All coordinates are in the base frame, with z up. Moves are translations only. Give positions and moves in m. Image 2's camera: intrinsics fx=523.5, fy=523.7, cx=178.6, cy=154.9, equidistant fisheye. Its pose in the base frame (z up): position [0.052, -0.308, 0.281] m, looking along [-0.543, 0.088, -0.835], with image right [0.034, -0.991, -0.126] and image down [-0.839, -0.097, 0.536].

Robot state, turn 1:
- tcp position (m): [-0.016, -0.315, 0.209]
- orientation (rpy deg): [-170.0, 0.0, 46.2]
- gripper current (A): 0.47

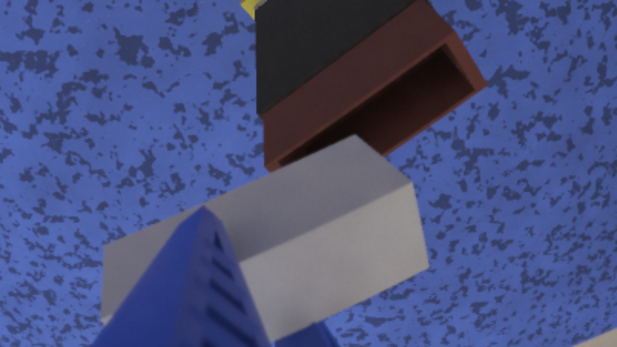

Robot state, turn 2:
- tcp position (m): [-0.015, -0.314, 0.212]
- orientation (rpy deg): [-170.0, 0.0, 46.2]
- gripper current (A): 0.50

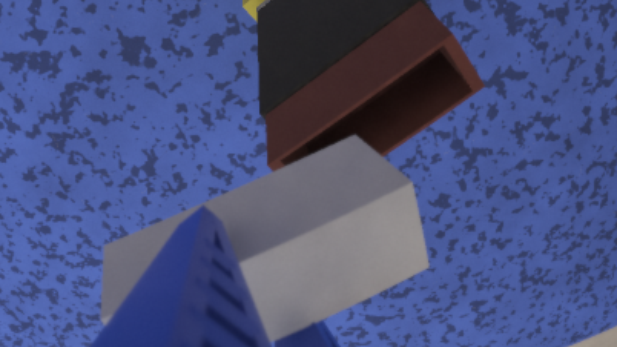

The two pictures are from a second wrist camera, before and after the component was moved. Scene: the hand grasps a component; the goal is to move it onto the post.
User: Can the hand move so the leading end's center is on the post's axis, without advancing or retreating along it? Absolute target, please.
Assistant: [0.000, -0.342, 0.212]
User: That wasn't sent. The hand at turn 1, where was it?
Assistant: [-0.016, -0.315, 0.209]
